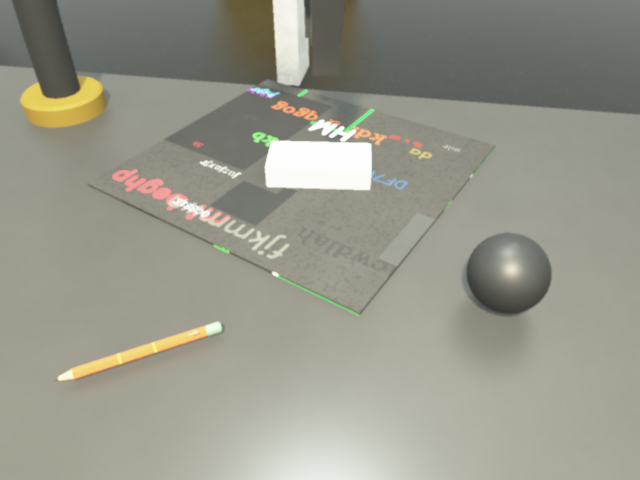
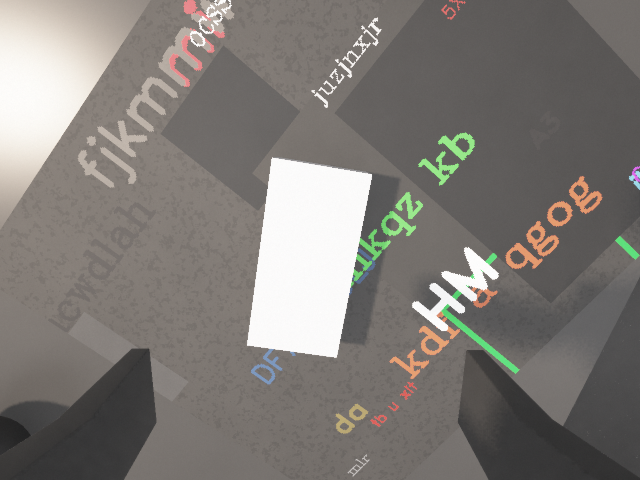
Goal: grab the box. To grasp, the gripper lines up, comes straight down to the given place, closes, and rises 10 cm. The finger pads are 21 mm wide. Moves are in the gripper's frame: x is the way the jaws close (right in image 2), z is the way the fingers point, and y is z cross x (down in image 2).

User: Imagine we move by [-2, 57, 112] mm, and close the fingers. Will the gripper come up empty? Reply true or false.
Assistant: true
